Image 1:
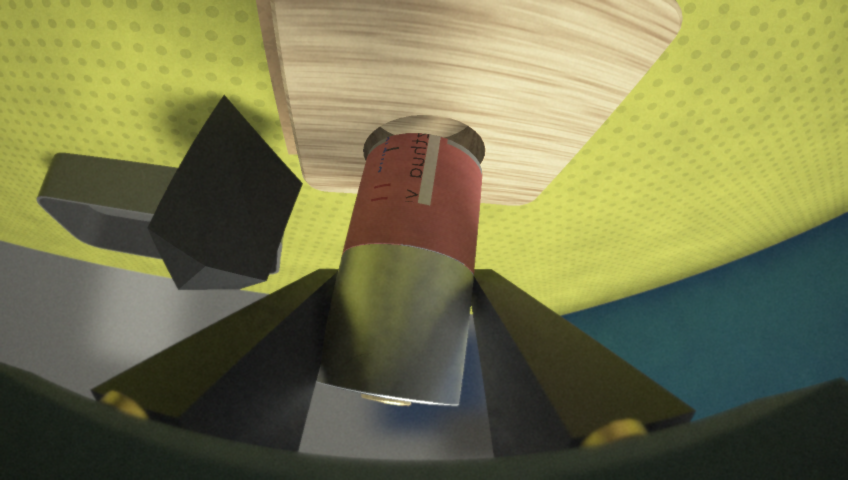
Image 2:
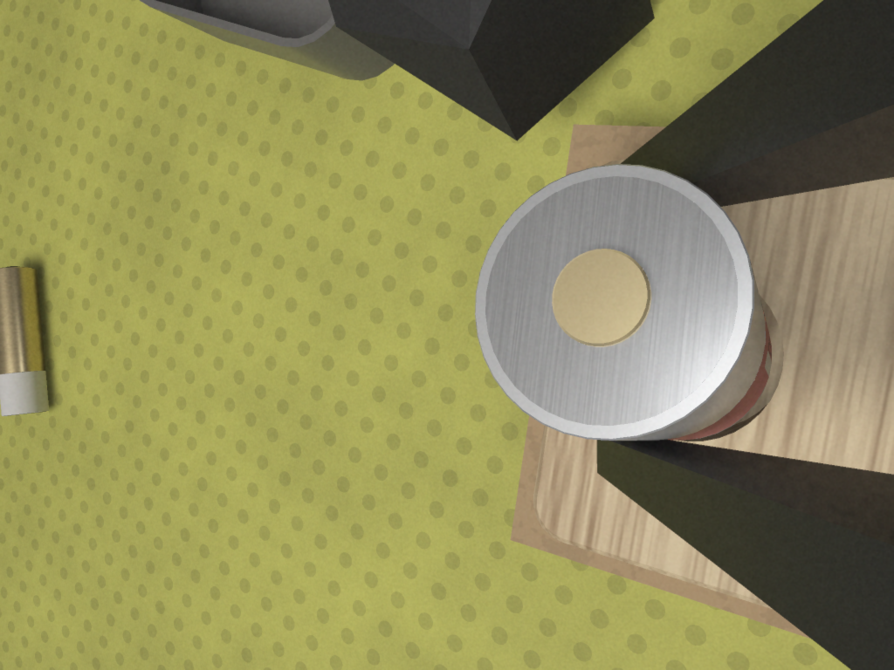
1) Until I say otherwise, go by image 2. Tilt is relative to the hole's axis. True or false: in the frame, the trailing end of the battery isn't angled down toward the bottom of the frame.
True
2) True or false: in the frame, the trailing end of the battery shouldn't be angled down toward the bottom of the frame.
False
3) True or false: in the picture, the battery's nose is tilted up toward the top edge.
False
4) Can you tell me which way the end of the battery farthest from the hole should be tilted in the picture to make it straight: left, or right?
Left
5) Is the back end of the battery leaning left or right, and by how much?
Right, 2°
